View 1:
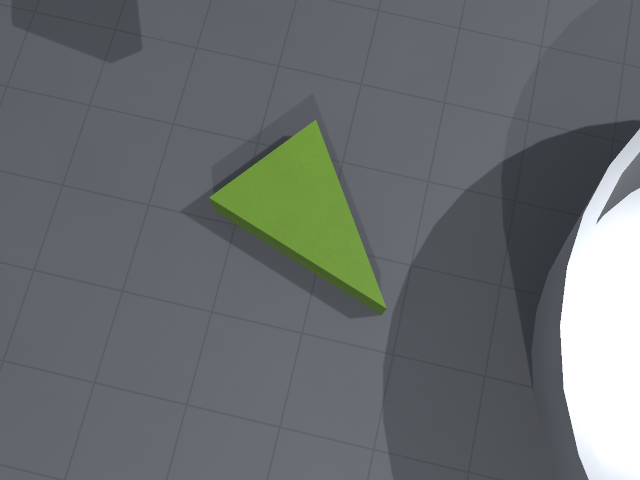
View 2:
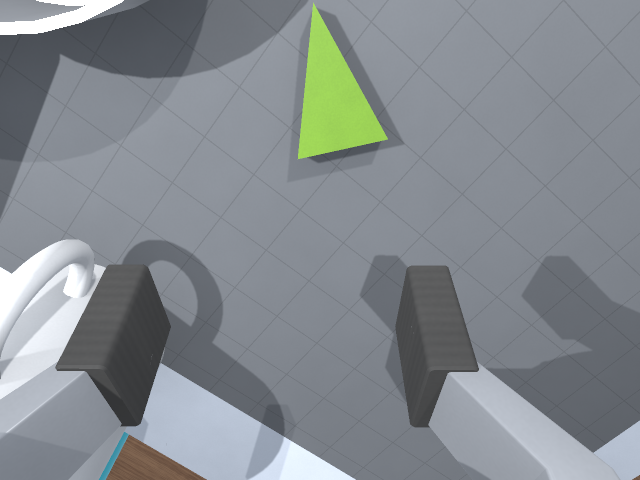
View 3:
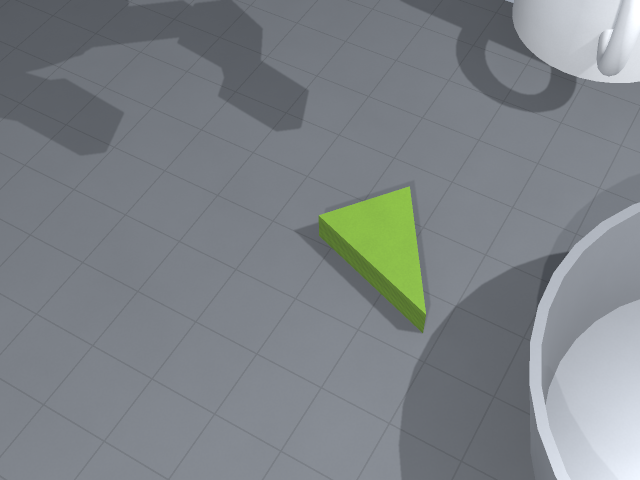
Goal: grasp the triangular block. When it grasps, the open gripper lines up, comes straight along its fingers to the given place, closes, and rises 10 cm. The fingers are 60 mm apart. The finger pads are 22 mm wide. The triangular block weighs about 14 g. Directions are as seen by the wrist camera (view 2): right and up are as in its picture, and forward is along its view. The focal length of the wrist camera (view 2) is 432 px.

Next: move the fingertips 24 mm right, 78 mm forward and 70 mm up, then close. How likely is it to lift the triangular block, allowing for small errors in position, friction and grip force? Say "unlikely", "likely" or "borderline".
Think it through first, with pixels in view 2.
Open fingertips: (284, 111) and (423, 111)
Their height above the table: 8 mm
Way in: clear.
The fingers overlap it by 10 mm from their tips.
Width at the pads: 37 mm
Once gripped, the pads press on it head-on.
Weight: about 14 g
Center of mass: (333, 102)
The pads can hold that.
Answer: likely
